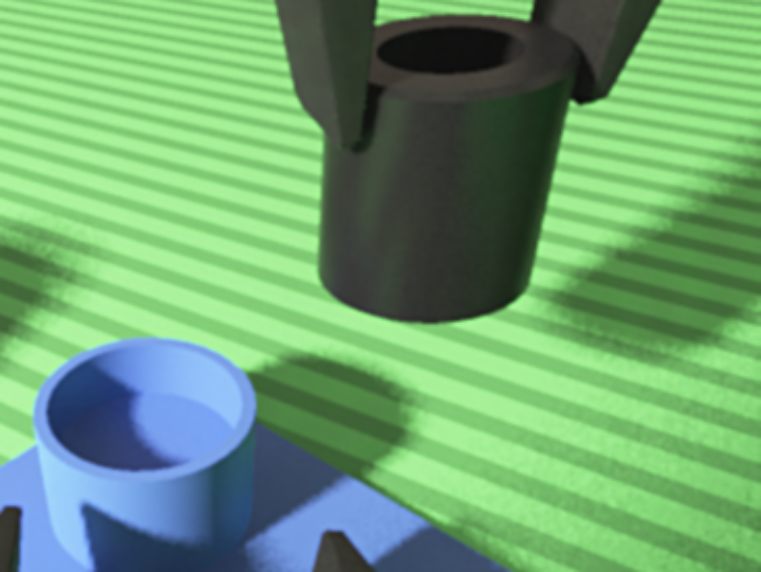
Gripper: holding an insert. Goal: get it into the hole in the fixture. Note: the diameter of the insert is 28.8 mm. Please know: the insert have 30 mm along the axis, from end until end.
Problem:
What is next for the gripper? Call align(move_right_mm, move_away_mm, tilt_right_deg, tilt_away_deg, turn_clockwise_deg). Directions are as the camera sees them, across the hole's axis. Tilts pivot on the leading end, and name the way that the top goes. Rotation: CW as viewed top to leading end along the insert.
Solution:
align(-38.6, -14.2, 2, -2, 0)
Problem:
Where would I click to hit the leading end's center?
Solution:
(420, 267)
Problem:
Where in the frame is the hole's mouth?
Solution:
(143, 403)
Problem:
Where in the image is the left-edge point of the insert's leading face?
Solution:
(316, 269)
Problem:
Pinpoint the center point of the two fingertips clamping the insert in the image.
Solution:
(443, 105)
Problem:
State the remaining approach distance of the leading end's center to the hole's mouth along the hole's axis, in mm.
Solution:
15.4 mm
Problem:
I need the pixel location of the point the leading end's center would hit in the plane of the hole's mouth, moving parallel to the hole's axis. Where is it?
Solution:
(405, 355)
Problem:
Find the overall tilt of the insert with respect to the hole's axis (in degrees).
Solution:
2.8
